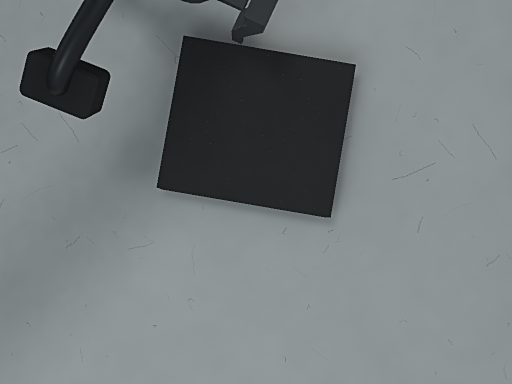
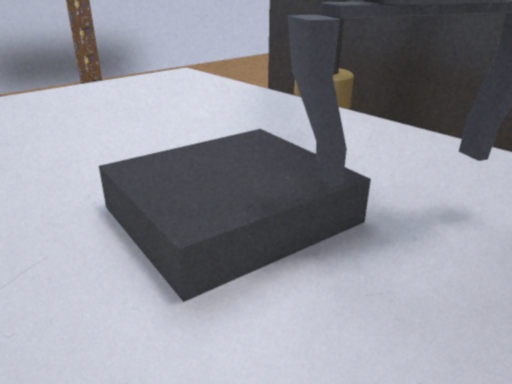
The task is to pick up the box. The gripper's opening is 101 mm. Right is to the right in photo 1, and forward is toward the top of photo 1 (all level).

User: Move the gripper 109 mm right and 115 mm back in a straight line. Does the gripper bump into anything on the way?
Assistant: No
